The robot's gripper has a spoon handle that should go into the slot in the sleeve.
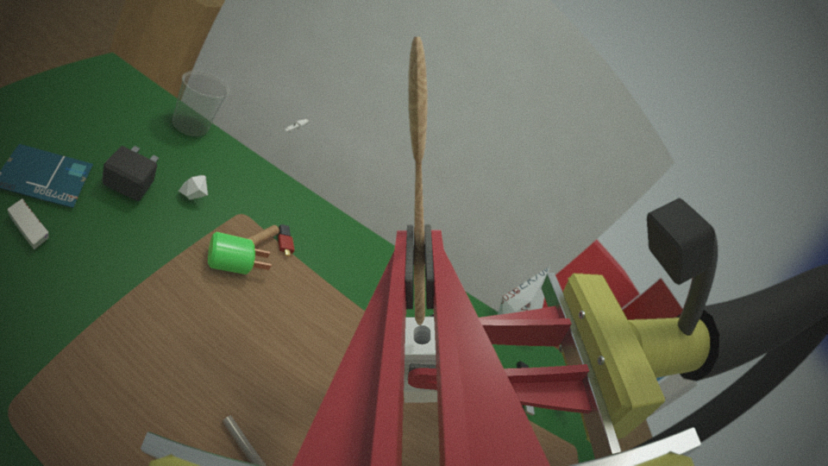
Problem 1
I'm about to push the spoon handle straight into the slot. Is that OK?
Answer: Yes. It's lined up and straight, so slide it straight in.

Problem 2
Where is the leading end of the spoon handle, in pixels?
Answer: (419, 321)

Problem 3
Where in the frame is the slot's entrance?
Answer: (422, 334)

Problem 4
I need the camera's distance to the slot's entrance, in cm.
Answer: 16.7 cm

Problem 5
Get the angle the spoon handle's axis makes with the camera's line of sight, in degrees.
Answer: 41

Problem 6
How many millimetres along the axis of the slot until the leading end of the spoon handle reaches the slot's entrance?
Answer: 9.9 mm

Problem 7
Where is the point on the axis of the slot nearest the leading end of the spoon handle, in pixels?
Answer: (422, 321)

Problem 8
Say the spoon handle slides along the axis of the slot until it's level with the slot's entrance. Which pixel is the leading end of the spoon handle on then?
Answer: (419, 334)
